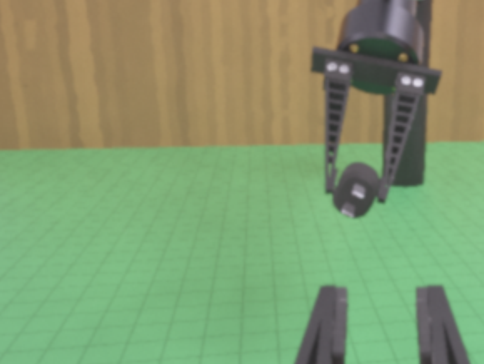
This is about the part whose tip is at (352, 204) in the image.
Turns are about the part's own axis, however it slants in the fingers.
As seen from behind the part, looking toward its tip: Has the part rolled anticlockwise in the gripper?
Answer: yes
